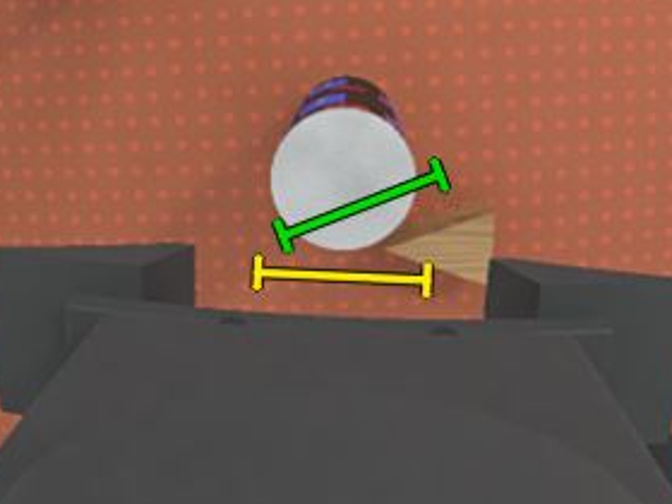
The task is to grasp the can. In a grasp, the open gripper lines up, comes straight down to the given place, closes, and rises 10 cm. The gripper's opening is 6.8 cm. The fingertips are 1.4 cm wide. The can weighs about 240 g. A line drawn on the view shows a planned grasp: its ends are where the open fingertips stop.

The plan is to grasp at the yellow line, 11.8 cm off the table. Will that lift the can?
No.
